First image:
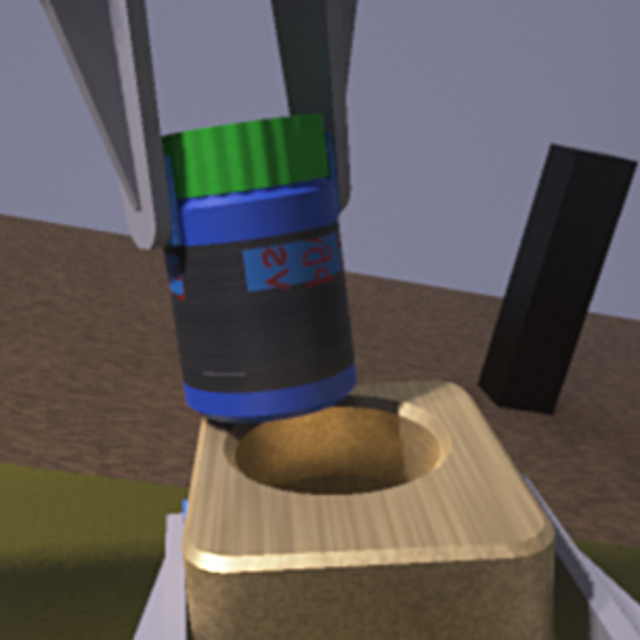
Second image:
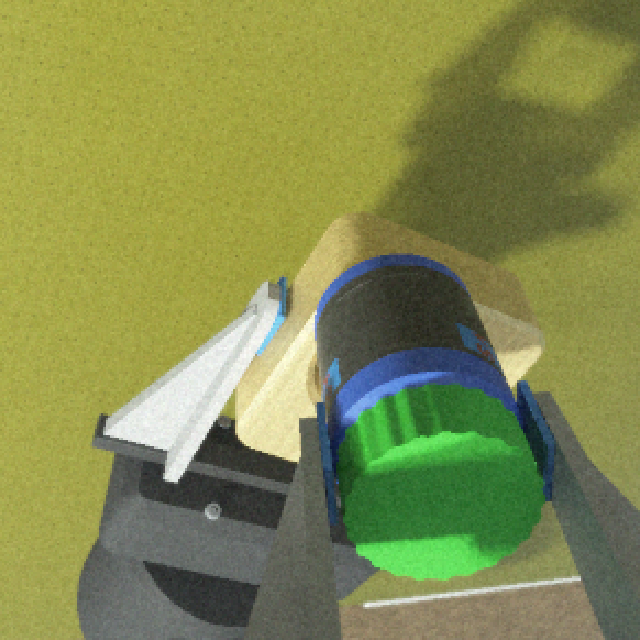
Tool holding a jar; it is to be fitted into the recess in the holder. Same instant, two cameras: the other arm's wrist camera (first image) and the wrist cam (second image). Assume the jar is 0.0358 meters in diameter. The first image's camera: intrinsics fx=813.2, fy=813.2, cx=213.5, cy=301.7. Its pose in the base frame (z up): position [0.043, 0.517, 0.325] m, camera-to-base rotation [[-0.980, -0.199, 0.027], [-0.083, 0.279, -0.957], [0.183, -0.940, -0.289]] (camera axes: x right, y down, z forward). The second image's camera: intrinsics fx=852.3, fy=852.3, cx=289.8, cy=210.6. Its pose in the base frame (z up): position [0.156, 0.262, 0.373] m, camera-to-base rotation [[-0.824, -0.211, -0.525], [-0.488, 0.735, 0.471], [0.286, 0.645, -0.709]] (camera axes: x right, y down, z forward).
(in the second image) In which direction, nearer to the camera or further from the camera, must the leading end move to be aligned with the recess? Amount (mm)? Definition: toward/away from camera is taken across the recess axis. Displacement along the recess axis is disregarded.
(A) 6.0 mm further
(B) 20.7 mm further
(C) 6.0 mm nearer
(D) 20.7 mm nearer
B
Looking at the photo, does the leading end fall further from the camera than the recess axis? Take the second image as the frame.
No
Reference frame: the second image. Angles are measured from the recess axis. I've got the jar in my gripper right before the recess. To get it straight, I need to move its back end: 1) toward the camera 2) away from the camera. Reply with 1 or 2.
2
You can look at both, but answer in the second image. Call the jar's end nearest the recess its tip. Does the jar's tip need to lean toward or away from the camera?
It needs to lean toward the camera.
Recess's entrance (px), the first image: (334, 438)
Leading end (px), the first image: (272, 397)
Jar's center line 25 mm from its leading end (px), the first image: (256, 280)
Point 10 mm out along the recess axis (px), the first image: (331, 389)
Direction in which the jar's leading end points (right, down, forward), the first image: [0.14, 0.98, 0.17]
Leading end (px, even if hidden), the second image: (392, 317)
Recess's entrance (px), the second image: (393, 377)
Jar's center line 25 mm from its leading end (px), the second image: (411, 389)
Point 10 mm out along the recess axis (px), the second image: (400, 408)
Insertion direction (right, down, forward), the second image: [-0.05, -0.56, 0.83]
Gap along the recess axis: 2.0 mm
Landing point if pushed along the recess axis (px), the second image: (391, 311)
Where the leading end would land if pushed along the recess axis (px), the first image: (272, 405)
